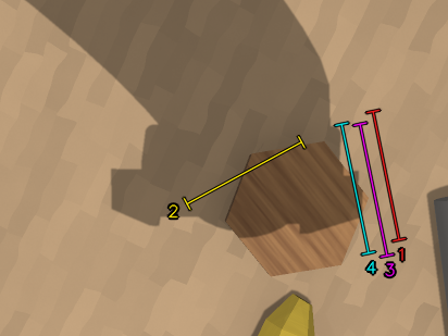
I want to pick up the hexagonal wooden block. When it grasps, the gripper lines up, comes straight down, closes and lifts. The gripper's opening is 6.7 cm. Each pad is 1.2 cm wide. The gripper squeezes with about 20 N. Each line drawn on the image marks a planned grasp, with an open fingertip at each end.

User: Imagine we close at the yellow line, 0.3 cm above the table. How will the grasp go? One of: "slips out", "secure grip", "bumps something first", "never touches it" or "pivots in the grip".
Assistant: bumps something first
